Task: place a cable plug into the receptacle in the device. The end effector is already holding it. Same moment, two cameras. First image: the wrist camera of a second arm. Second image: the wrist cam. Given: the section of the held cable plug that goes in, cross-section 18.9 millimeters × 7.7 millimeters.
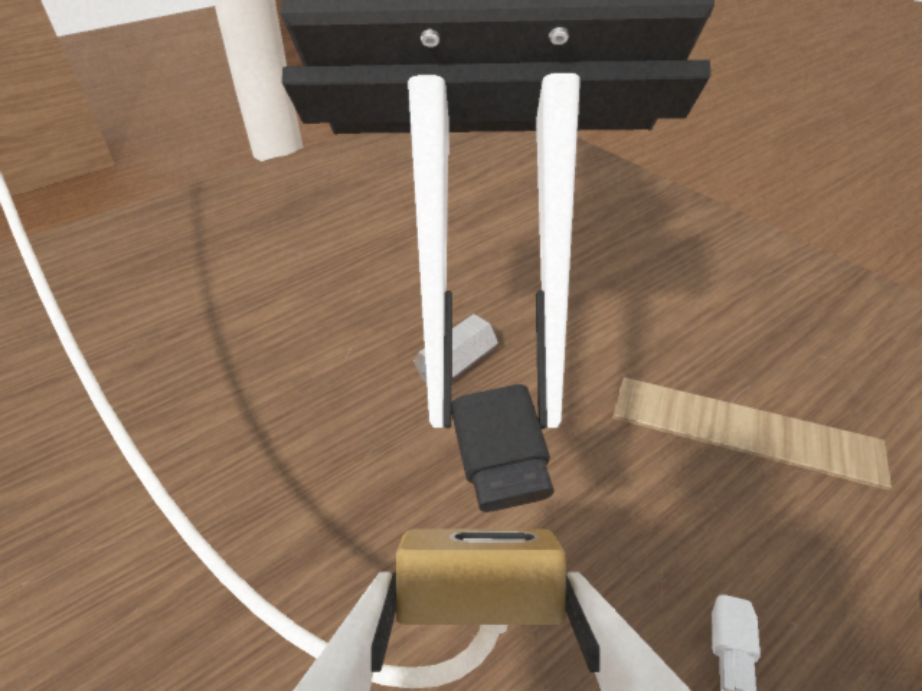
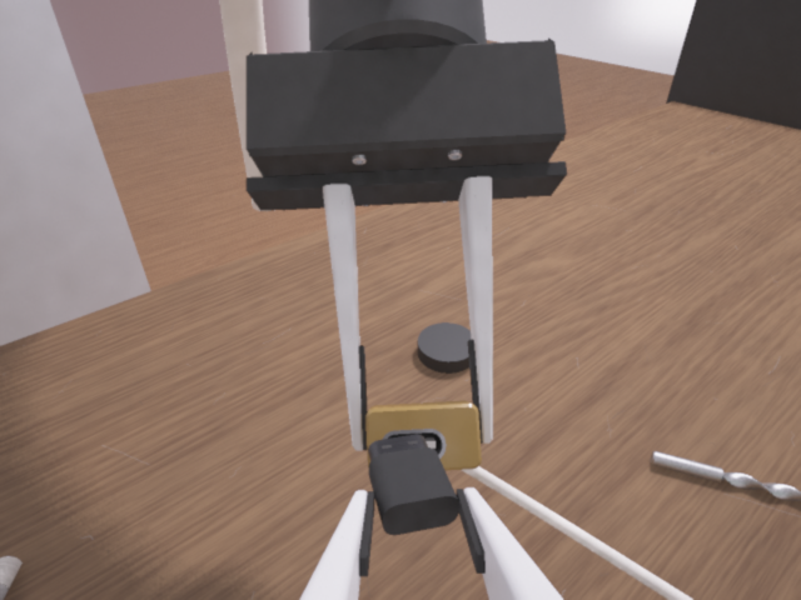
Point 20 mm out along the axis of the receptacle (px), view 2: [415, 456]
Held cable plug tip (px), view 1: [517, 500]
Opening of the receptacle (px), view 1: [494, 536]
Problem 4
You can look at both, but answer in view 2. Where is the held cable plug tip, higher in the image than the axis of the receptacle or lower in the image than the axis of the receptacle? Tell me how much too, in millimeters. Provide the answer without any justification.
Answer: 1.2 mm higher
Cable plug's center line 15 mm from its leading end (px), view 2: [408, 479]
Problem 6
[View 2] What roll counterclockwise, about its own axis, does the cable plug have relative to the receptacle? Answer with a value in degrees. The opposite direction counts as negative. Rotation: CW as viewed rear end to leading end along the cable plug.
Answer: +0.3
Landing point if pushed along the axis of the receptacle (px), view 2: [396, 442]
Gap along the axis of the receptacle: 8.9 mm
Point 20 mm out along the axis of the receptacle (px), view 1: [494, 454]
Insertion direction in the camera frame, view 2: [-0.01, 0.12, 0.99]
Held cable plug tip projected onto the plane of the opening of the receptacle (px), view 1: [517, 538]
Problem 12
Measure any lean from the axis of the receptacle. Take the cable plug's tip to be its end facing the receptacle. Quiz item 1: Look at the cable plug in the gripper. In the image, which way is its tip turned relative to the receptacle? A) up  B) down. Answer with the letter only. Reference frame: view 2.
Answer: A
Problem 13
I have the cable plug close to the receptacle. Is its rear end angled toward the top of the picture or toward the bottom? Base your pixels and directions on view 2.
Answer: Bottom
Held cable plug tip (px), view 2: [396, 446]
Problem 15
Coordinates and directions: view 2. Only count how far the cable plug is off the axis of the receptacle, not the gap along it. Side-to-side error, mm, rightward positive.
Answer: -5.6 mm
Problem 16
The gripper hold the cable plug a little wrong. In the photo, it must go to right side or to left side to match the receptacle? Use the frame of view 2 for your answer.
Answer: Right side
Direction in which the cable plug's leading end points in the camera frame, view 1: [0.20, 0.79, -0.57]
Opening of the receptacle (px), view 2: [413, 446]
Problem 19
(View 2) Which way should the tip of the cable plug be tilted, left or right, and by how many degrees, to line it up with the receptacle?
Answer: Right, 13.4 degrees
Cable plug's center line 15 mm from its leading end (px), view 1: [502, 446]
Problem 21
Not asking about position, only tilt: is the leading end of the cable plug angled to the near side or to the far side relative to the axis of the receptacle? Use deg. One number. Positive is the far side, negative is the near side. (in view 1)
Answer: -31.4
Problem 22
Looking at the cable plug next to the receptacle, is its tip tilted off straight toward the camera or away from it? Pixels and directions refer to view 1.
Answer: Its tip is tilted off toward the camera.
